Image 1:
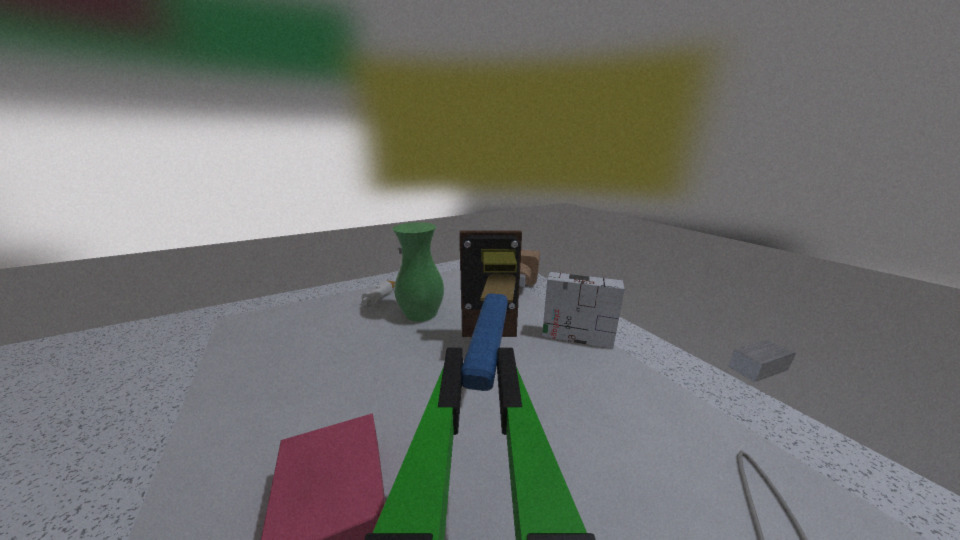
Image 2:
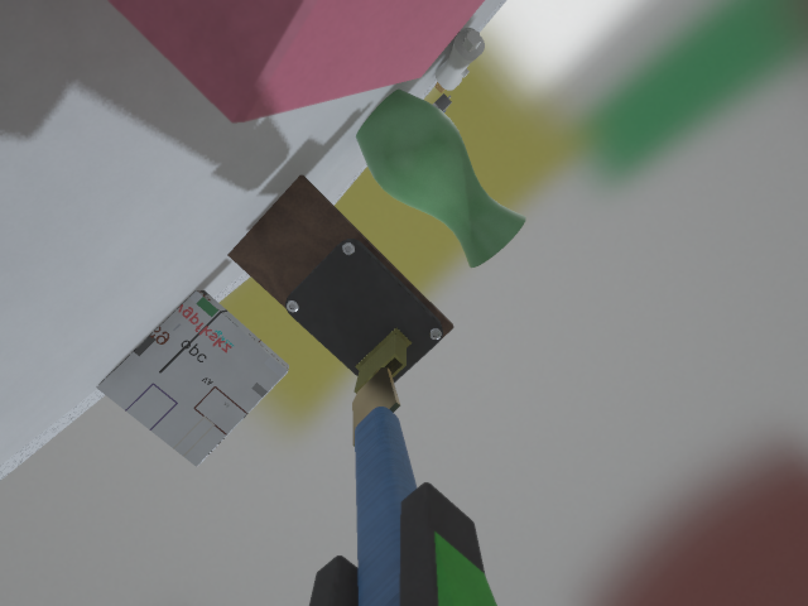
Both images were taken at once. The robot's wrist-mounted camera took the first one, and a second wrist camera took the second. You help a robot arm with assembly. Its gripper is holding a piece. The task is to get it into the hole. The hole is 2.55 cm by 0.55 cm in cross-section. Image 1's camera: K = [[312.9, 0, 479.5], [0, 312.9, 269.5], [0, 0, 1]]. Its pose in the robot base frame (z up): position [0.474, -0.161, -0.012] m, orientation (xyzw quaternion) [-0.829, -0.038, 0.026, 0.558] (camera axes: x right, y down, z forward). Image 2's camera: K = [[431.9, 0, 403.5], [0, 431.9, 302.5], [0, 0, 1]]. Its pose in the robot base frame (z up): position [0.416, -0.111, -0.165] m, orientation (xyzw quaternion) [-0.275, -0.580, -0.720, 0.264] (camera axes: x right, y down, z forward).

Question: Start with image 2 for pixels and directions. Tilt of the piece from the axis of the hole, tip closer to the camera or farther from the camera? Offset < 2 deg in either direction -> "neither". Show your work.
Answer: Tip at (370, 380)
50 mm back along its center line: (377, 426)
If it were straight, that would be at (359, 439)
The difference has a component of 14.8 px closer to the camera
At about 2.5 px/mm, that's 14.8 / 2.5 = 5.9 mm
Its rear end leans asin(5.9 / 50) = 7° that way, so its tip points farther from the camera
Answer: Farther
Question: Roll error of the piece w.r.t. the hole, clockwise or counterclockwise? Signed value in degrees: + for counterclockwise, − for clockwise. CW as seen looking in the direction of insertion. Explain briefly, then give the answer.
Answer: Across its tip, its midline runs from (358, 392) to (382, 368)
Matched to the hole, that would run from (358, 392) to (382, 368)
So it's rolled about 0°
Answer: 0
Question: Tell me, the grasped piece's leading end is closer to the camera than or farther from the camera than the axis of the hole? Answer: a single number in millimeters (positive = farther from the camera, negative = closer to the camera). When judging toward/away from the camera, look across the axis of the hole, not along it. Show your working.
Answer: Image 2: tip at (370, 380), hole at (380, 378)
Image 1: tip at (502, 274), hole at (500, 267)
Let g be the gap along the axis, d the offset away from image 2's camera, and s the offset to the right in image 2
s ≈ -4.3 mm
In image 2 it looks 1.5 mm out along the axis: 0.42 g + 0.91 d + 0.02 s = 1.5
In image 1 it looks 5.7 mm out along the axis: 0.38 g - 0.41 d - 0.83 s = 5.7
Solving: g = 5.0 mm, d = -0.6 mm
Answer: -0.6
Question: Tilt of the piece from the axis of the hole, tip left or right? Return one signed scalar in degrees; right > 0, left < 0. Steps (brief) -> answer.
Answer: Tip at (370, 380)
50 mm back along its center line: (377, 426)
If it were straight, that would be at (359, 439)
The difference has a component of 15.3 px right
At about 2.8 px/mm, that's 15.3 / 2.8 = 5.5 mm
Its rear end leans asin(5.5 / 50) = 6° that way, so its tip points left
Answer: -6
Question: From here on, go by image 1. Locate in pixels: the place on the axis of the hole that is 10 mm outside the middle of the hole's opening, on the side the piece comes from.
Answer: (500, 272)
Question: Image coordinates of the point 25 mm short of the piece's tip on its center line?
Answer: (499, 286)
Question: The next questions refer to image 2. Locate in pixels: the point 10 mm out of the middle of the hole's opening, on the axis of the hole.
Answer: (378, 387)
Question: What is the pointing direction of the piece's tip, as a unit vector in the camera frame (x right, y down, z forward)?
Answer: [-0.12, -0.15, 0.98]
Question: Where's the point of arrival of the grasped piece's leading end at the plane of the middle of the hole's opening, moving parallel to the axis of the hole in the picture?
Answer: (371, 376)
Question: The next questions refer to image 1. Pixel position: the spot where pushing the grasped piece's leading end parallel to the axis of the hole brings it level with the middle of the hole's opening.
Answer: (502, 272)
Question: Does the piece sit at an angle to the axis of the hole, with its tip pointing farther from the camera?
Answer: Yes
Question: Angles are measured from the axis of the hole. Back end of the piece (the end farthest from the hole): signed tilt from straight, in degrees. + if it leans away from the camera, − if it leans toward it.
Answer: -3°
